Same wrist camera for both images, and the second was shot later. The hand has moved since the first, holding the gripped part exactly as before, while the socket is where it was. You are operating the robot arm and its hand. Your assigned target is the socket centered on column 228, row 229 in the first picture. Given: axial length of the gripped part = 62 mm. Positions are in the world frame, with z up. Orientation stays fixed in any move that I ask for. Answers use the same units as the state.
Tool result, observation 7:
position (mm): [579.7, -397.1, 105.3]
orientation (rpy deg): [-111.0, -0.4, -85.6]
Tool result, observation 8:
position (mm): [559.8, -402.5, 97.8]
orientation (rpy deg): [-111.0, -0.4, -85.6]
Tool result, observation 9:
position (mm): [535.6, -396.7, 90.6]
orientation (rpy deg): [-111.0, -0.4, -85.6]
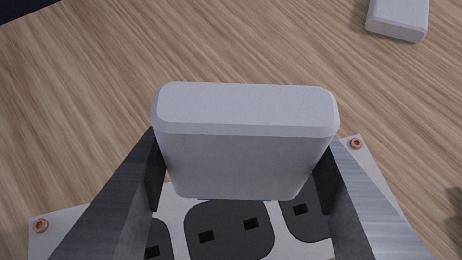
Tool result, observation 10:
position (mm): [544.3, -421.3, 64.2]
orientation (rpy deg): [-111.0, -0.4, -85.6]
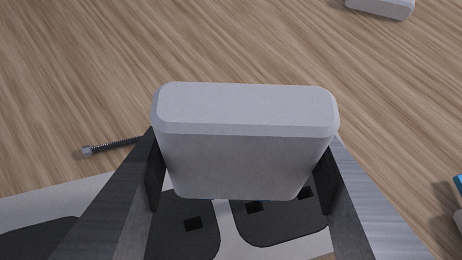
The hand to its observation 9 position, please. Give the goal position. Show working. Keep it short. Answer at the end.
Now at [544.3, -421.3, 64.2]
Move by [-8.7, 24.6, 26.4]
x: 544.3 - 8.7 = 535.6
y: -421.3 + 24.6 = -396.7
z: 64.2 + 26.4 = 90.6
Final answer: [535.6, -396.7, 90.6]
